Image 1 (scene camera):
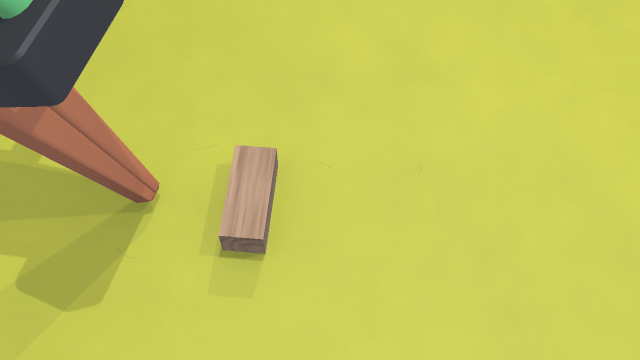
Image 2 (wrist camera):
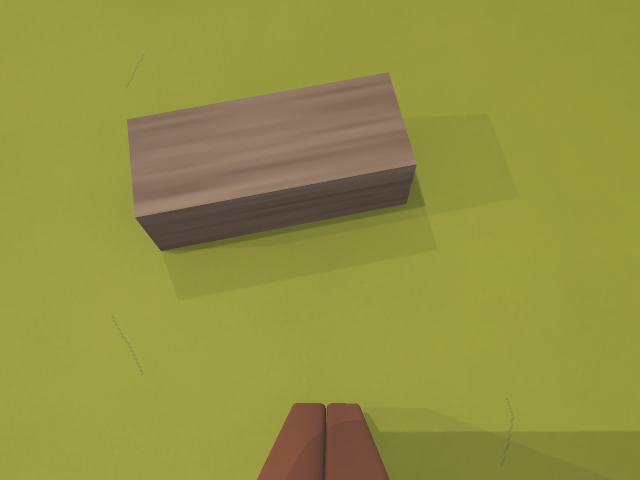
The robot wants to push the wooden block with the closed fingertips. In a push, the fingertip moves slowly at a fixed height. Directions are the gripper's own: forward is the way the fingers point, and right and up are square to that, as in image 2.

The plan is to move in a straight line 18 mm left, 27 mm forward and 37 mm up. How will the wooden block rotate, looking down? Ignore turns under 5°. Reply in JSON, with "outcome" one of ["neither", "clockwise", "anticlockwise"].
{"outcome": "clockwise"}

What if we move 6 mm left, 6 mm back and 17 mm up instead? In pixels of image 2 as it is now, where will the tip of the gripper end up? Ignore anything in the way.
[286, 347]
